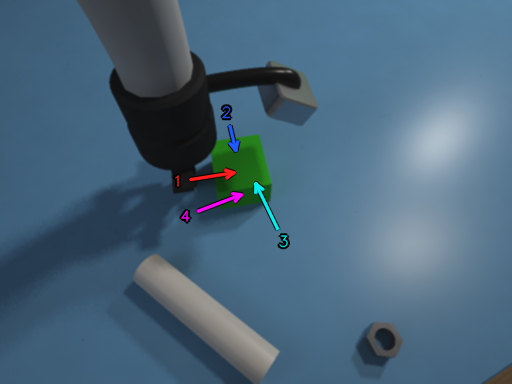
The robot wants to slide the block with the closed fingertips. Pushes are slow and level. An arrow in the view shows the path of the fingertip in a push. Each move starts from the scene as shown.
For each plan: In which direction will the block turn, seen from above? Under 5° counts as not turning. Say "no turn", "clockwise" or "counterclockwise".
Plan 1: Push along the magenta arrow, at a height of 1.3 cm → counterclockwise
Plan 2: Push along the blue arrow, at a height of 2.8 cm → no turn
